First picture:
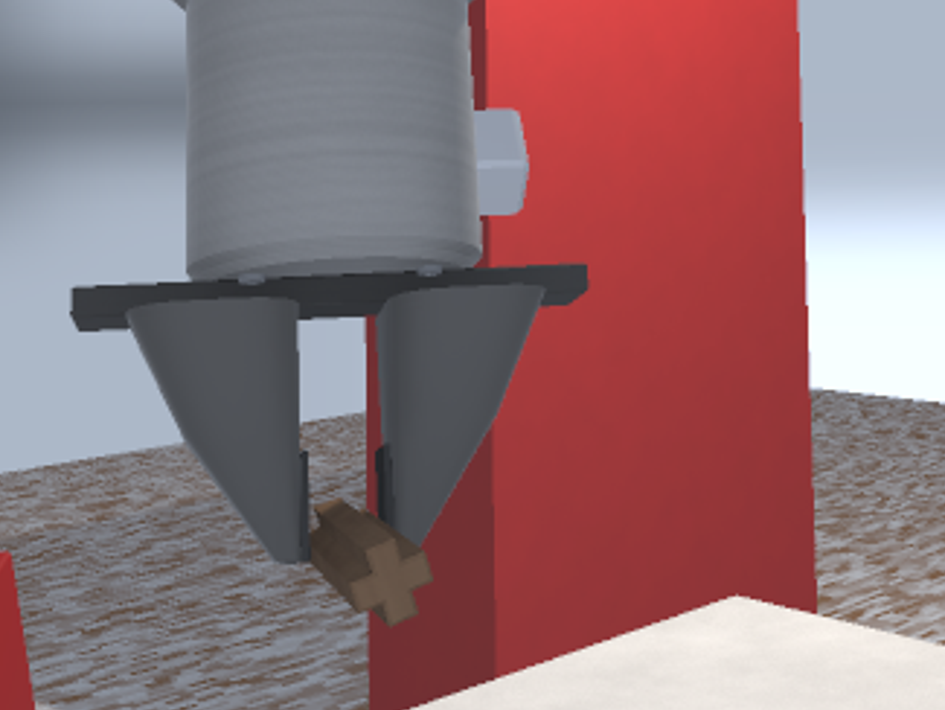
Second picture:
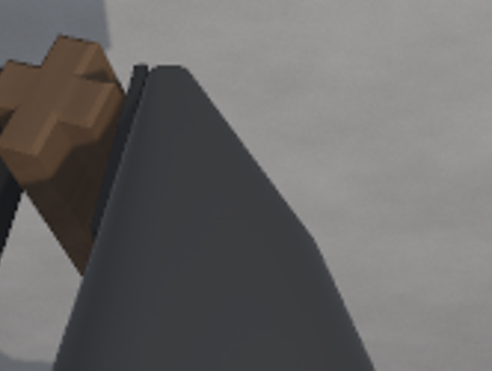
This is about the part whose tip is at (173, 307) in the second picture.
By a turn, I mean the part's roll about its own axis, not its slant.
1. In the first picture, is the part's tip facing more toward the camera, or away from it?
Toward
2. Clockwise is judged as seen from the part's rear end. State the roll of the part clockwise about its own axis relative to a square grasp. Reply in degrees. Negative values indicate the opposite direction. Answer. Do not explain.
17
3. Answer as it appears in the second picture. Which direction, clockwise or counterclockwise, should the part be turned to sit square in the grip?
Counterclockwise
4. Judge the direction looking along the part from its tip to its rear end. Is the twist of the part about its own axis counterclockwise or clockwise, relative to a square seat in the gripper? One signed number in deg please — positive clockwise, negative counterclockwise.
-17
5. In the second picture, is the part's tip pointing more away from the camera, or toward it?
Away
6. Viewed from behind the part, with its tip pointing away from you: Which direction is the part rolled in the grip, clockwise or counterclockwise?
Clockwise
